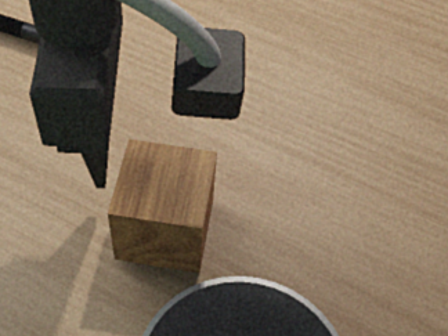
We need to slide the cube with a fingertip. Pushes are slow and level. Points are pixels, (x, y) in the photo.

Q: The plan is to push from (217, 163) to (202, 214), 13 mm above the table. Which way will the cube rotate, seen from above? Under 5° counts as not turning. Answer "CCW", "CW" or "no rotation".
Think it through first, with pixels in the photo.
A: In the photo, it goes mostly down.
The center of mass is at (164, 206). Projected to the push's height, it's at (165, 220).
The push's line passes right of the center of mass.
Pushing down, right of the center of mass, turns it clockwise.
Answer: CW
